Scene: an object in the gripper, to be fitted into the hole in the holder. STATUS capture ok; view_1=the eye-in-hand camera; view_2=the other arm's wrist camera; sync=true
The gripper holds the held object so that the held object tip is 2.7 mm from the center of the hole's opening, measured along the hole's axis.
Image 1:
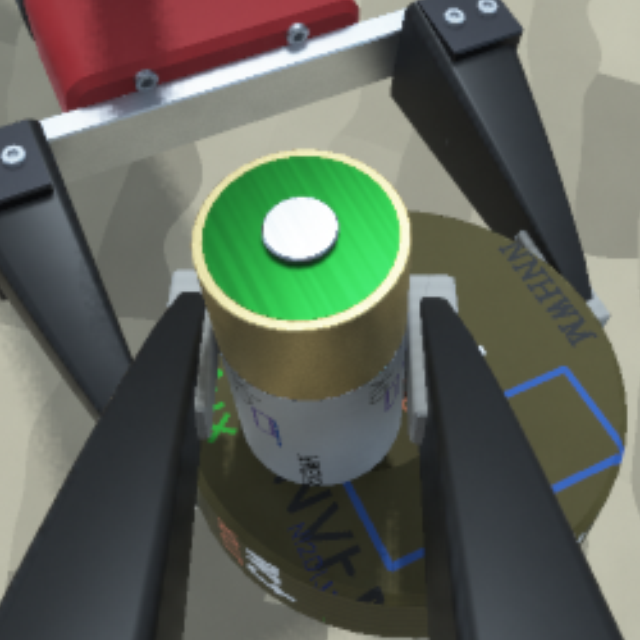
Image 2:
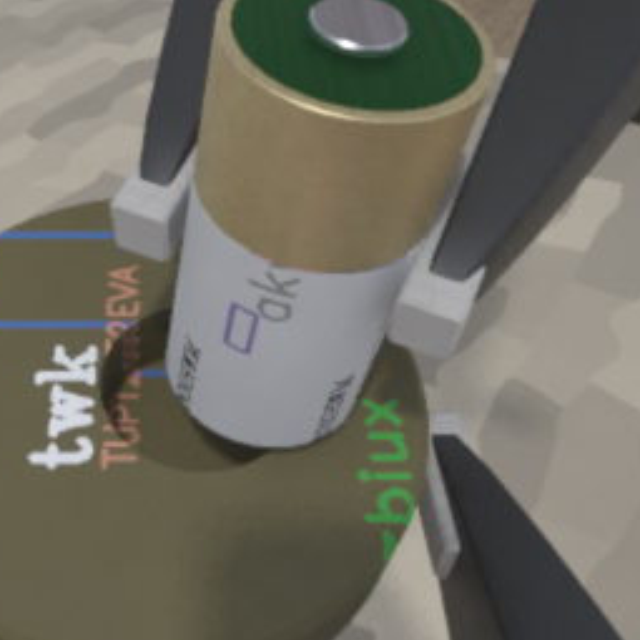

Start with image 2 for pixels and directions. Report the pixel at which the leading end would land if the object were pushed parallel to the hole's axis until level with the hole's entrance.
(260, 379)
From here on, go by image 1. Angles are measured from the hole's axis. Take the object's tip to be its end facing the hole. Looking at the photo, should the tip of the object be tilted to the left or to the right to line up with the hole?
To the left.
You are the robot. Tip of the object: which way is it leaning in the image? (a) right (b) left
a
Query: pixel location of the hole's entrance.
(364, 394)
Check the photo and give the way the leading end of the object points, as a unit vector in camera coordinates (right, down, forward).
[0.05, 0.56, 0.83]
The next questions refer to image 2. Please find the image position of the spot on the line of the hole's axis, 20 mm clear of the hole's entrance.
(207, 289)
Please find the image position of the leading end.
(262, 367)
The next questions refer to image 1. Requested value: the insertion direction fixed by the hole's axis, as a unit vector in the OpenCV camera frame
[0.01, 0.63, 0.78]
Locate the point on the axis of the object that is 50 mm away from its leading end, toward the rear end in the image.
(300, 233)
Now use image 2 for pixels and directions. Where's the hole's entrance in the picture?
(200, 383)
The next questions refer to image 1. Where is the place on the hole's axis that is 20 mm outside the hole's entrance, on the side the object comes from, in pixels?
(368, 327)
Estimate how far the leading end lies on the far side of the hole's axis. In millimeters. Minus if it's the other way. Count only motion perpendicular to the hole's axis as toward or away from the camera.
-4
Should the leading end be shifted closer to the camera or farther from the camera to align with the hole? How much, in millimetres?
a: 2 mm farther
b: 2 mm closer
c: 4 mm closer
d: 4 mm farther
d
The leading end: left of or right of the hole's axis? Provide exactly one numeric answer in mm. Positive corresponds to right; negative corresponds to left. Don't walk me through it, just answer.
-7
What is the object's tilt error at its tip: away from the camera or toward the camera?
The tip is off by 5° away from the camera.
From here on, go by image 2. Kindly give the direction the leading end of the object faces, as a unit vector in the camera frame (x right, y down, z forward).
[-0.08, 0.62, 0.78]
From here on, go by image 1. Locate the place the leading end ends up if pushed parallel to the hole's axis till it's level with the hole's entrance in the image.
(321, 416)
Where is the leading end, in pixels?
(321, 408)
